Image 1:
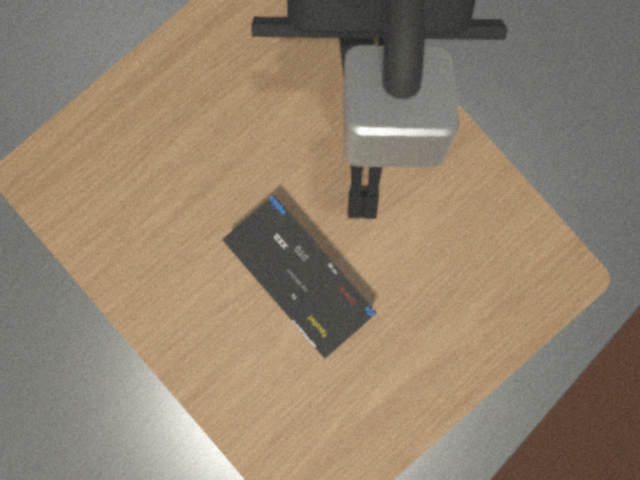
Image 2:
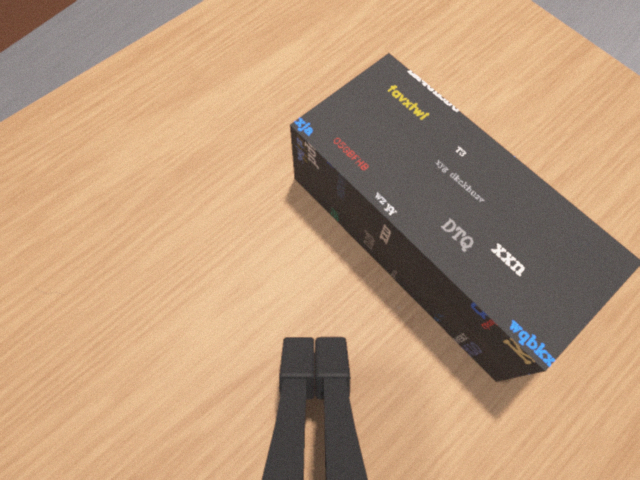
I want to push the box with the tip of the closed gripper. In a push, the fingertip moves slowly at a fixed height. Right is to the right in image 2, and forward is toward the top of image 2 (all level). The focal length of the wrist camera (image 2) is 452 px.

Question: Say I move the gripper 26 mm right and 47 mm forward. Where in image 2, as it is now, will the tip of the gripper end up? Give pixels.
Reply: (390, 209)

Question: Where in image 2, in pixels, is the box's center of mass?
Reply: (441, 213)

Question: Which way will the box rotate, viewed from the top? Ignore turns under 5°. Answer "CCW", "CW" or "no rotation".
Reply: CW

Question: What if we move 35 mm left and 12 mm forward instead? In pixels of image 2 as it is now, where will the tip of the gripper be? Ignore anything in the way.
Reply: (203, 309)

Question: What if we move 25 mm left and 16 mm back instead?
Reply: (228, 402)
